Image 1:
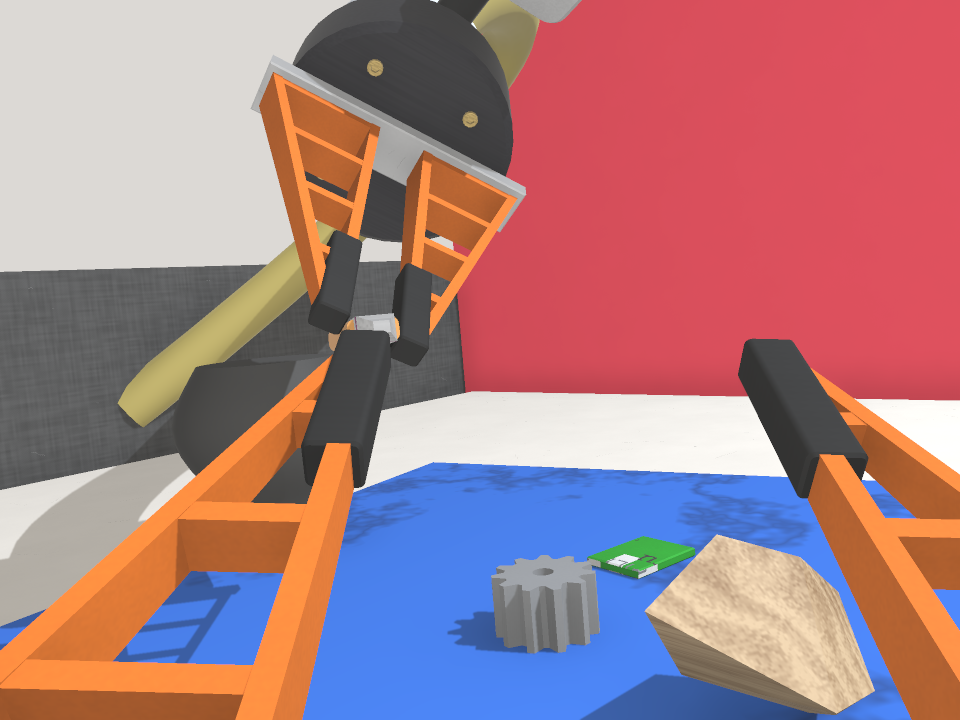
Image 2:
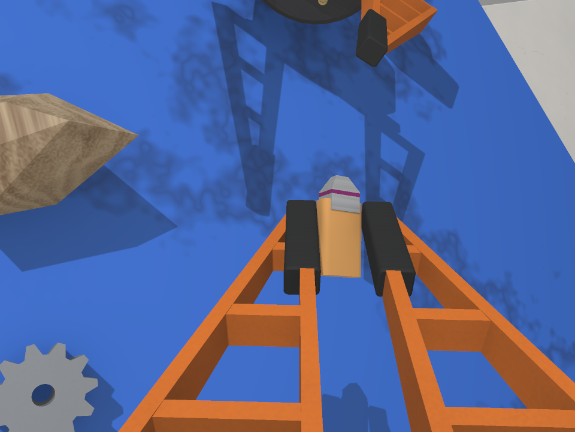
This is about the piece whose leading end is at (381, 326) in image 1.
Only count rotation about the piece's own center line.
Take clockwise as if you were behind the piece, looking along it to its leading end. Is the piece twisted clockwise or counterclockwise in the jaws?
clockwise
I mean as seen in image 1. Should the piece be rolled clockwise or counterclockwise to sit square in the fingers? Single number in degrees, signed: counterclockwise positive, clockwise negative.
-27.9
